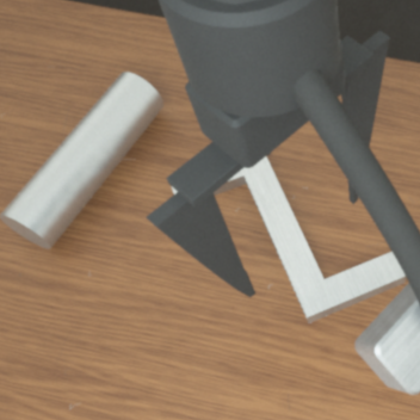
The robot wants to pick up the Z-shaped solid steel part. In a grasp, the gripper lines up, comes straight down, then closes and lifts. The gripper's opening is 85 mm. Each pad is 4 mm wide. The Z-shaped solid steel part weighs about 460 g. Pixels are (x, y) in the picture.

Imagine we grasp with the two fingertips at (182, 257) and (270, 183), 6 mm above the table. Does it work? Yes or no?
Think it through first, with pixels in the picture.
Way in: a finger hits the Z-shaped solid steel part at (271, 181).
Answer: No
